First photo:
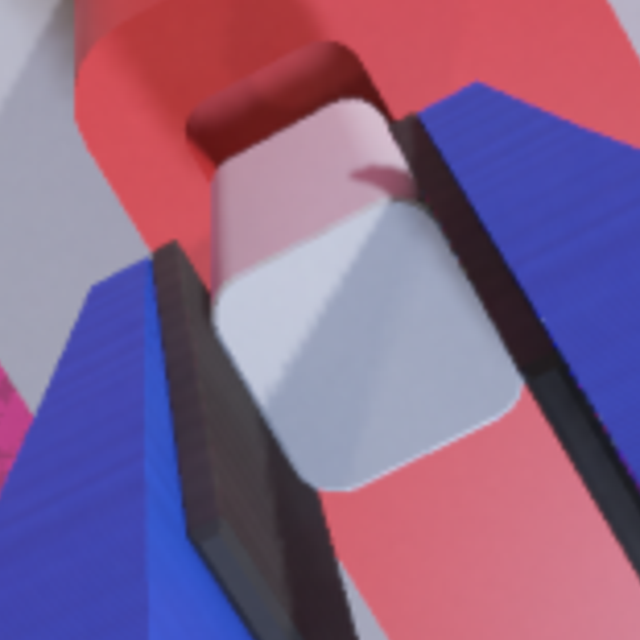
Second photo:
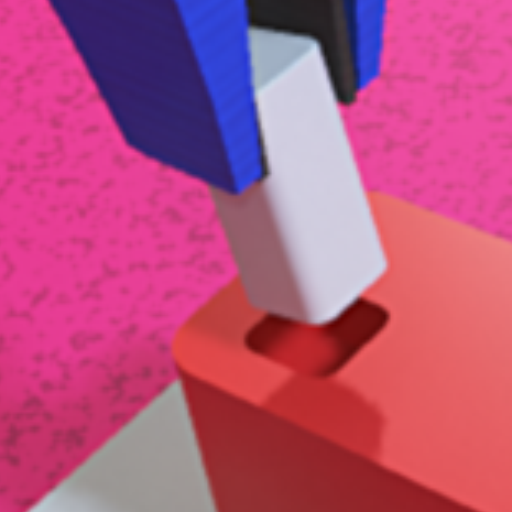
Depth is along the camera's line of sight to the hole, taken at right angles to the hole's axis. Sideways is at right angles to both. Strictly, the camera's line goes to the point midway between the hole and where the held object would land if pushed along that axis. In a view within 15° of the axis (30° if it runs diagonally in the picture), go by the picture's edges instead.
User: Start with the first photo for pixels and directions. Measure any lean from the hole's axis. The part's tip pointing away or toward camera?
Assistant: away
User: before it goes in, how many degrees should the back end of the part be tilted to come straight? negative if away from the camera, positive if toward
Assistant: -9°
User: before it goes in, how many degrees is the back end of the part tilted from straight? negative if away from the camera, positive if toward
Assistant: +9°
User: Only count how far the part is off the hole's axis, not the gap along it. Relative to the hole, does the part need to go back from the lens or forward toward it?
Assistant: Forward toward the lens, 2.1 mm.
